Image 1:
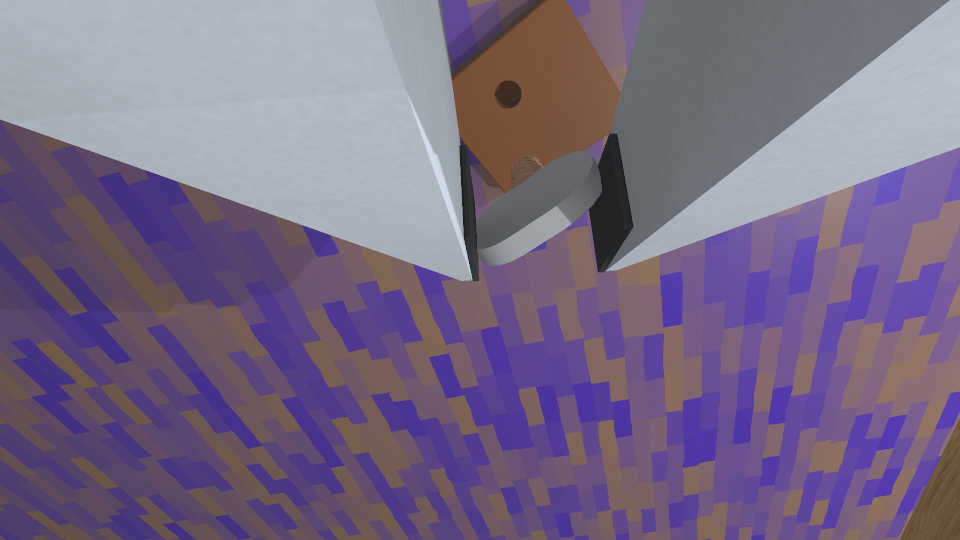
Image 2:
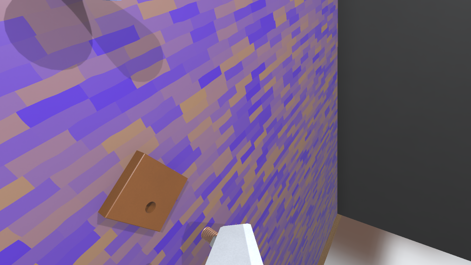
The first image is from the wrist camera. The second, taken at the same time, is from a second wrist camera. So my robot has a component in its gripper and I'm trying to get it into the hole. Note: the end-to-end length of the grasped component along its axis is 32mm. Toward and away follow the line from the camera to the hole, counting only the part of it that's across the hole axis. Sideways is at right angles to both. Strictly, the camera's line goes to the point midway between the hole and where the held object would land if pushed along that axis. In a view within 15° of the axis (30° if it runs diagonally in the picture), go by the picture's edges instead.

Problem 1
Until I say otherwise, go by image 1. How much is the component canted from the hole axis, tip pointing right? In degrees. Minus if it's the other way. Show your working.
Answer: Tip at [527, 170]
30 mm back along its center line: [536, 227]
If it were straight, that would be at [543, 232]
The difference has a component of 6.7 px left
At about 5.41 px/mm, that's 6.7 / 5.41 = 1.2 mm
Its rear end leans asin(1.2 / 30) = 2° that way, so its tip points right
So: 2
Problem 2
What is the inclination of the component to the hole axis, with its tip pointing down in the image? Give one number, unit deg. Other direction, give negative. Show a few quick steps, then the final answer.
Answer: Tip at [527, 170]
30 mm back along its center line: [536, 227]
If it were straight, that would be at [543, 232]
The difference has a component of 4.6 px up in the image
At about 4.77 px/mm, that's 4.6 / 4.77 = 1.0 mm
Its rear end leans asin(1.0 / 30) = 2° that way, so its tip points down in the image
So: 2
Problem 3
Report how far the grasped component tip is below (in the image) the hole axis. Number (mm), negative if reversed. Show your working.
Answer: Tip at [527, 170], hole at [508, 94]
Gap along the axis ≈ 53.7 mm
Pushed straight in, it lands at [511, 108]
Its miss has a component of 13.9 px down in the image
Scale that way ≈ 3.13 px/mm
Offset = 13.9 / 3.13 = 4.4 mm
So: 4.4
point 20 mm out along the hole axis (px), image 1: [512, 111]
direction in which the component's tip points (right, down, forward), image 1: [0.03, -0.53, 0.85]
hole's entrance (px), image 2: [150, 207]
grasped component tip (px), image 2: [205, 232]
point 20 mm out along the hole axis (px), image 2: [167, 217]
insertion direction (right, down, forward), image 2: [-0.79, -0.17, 0.59]
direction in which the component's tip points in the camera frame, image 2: [-0.77, -0.22, 0.59]
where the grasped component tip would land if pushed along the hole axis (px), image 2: [155, 202]
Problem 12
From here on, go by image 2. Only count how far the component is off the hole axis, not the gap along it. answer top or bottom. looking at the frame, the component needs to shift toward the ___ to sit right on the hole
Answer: bottom
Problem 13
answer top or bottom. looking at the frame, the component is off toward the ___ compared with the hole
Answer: top
